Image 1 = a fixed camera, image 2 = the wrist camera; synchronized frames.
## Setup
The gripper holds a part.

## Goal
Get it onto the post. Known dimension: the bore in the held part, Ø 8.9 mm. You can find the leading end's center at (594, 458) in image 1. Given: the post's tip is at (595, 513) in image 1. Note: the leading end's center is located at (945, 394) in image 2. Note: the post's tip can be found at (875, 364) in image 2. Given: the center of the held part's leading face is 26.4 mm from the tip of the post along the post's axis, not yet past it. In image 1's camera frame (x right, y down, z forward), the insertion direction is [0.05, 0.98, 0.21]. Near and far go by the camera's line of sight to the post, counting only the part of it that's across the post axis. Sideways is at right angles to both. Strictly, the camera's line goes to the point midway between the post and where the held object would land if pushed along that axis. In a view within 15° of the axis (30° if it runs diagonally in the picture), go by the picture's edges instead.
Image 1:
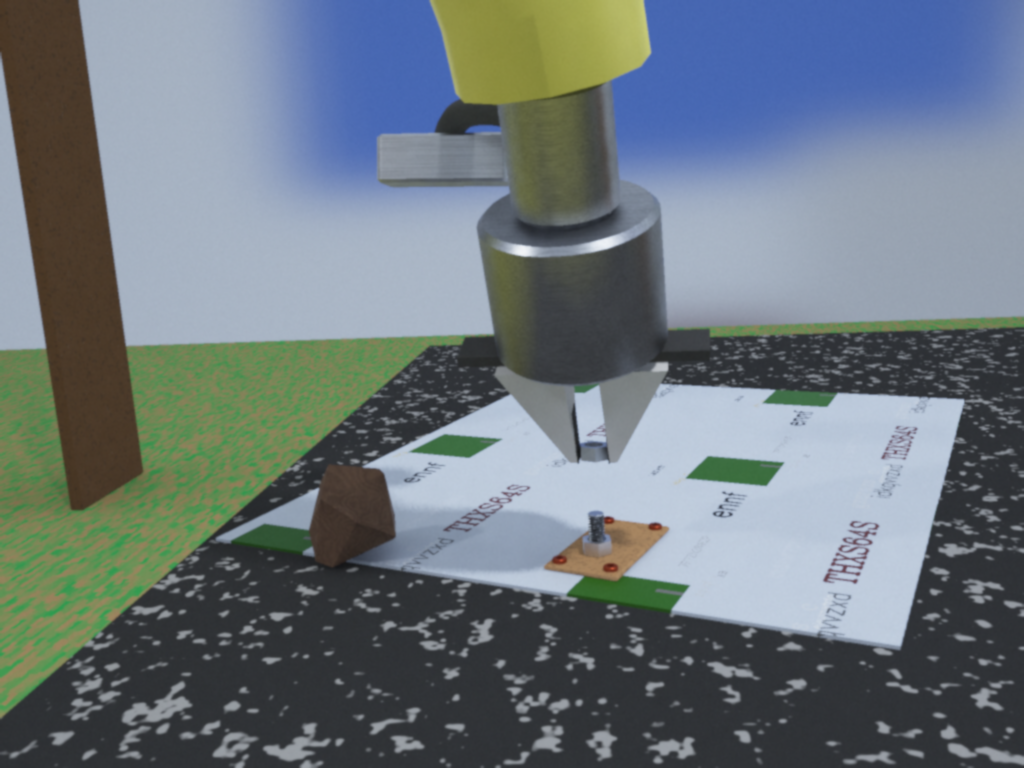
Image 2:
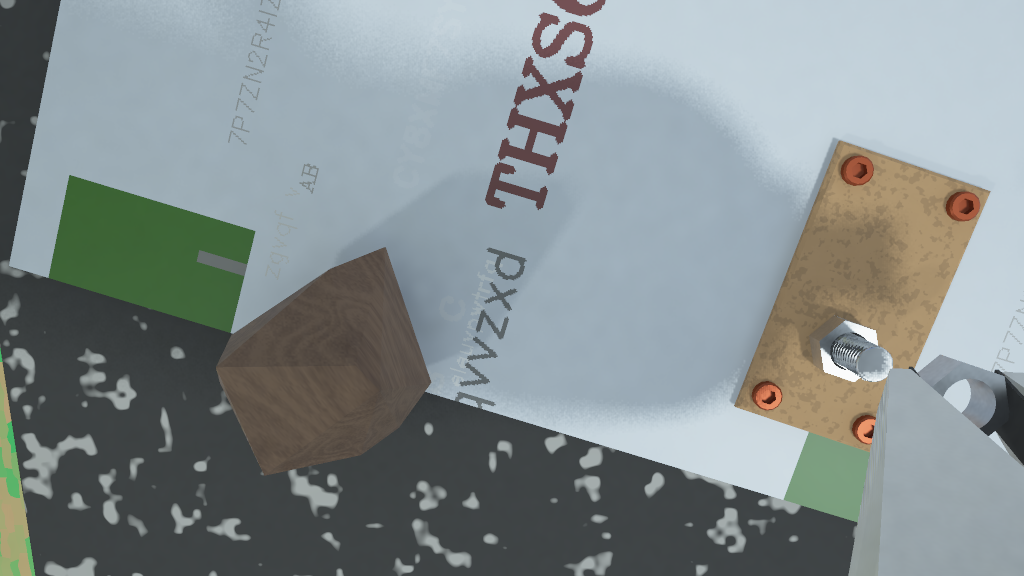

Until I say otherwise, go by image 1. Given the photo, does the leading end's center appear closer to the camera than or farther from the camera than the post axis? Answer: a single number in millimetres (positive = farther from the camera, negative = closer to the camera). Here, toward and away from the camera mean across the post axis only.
1.2
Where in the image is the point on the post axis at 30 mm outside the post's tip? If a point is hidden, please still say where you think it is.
(593, 451)
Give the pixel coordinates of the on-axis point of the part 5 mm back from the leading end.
(593, 448)
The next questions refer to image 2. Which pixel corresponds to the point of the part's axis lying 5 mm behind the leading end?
(962, 402)
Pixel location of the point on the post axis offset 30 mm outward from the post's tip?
(955, 407)
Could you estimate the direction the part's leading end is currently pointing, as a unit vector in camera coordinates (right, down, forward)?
[0.02, -0.11, 0.99]
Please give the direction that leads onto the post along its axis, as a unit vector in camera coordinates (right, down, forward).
[0.04, -0.14, 0.99]
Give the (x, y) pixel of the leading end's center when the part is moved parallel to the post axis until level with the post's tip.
(875, 359)
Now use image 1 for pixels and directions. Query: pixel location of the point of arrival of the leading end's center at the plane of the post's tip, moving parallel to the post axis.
(596, 512)
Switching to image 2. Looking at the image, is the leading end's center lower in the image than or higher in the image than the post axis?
Higher
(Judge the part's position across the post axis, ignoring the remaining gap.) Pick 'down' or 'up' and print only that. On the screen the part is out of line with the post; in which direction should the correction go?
down
